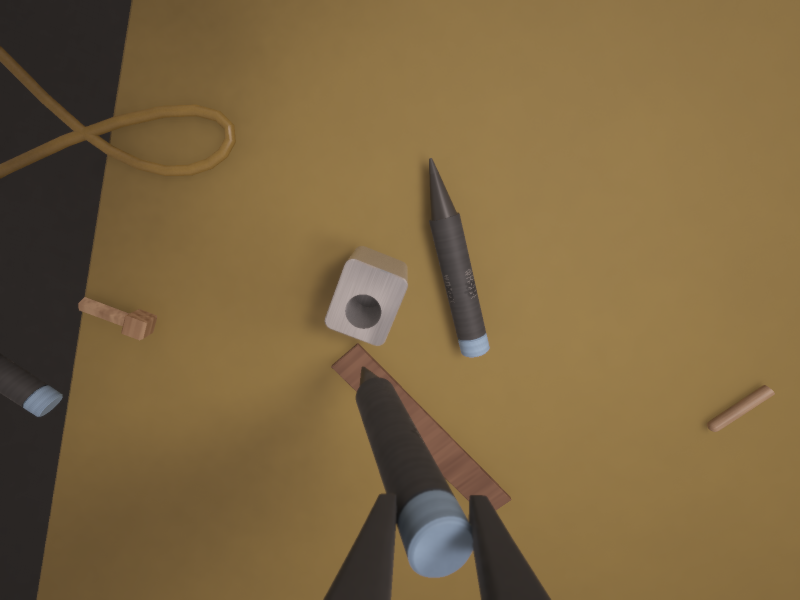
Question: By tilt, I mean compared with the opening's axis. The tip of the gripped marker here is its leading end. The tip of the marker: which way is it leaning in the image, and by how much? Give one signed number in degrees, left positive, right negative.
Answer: 14°
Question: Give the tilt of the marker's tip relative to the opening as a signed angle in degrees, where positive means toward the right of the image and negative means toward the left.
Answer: -14°
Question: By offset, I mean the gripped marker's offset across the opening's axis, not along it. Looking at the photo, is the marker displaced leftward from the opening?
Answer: No
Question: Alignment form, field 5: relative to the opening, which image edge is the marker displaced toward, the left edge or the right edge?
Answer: Right edge
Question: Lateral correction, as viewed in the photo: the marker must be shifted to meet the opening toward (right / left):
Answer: Left
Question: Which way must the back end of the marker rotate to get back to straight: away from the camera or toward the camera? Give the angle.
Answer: Away from the camera, 7°
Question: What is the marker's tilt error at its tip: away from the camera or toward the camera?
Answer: The tip is off by 7° away from the camera.
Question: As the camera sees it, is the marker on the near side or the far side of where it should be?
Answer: the far side
